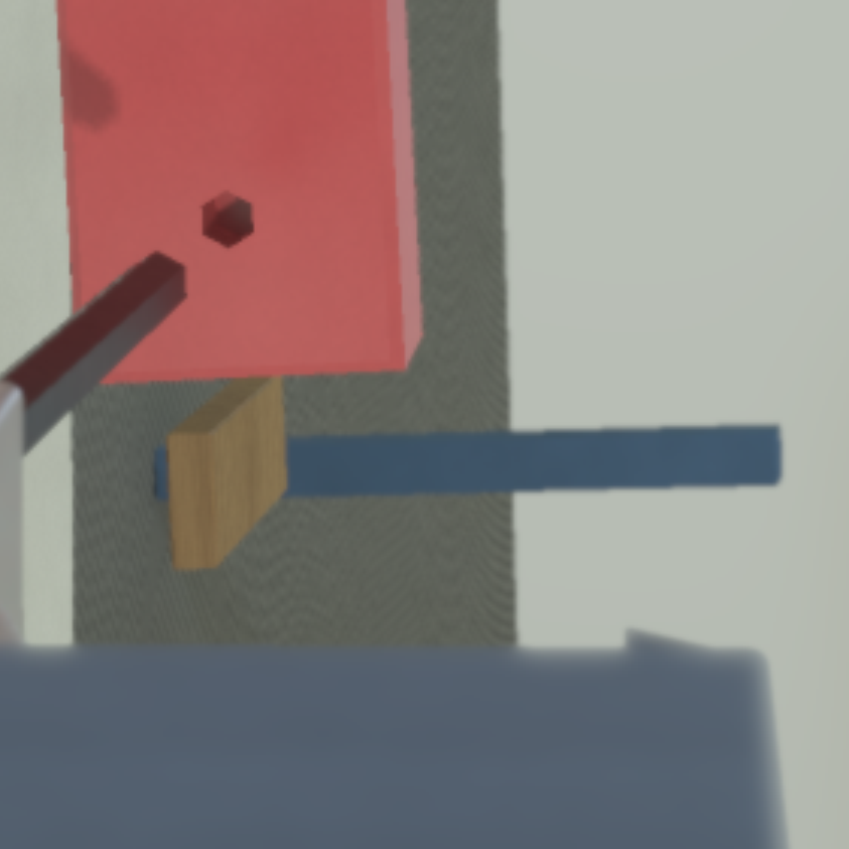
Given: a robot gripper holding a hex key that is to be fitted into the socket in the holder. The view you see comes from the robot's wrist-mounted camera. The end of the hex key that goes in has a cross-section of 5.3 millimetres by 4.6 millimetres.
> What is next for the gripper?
It's lined up and straight, so guide it straight in.
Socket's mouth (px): (227, 219)
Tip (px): (158, 281)
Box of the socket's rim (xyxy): [201, 192, 253, 247]
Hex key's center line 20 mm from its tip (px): (97, 336)
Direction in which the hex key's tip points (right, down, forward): [0.02, -0.02, 1.00]
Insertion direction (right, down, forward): [0.02, -0.02, 1.00]
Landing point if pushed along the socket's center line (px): (227, 219)
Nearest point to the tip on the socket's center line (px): (158, 281)
